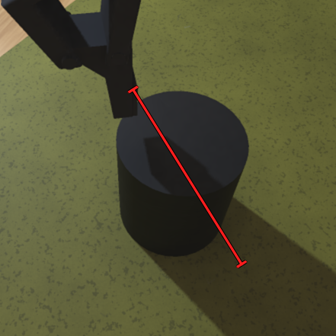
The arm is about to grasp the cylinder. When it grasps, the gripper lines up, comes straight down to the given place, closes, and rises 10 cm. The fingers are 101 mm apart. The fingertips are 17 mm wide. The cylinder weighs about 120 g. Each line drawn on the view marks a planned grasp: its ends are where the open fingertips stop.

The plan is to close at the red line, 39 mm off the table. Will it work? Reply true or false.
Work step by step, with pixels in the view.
Open fingertips: [133, 89] and [241, 264]
Way in: clear.
The fingers overlap it by 19 mm from their tips.
Width at the pads: 53 mm
Once gripped, the pads press on it head-on.
Weight: about 120 g
Center of mass: [176, 176], 1 mm horizontally from the middle of where it's gripped
The pads can hold that.
Answer: true
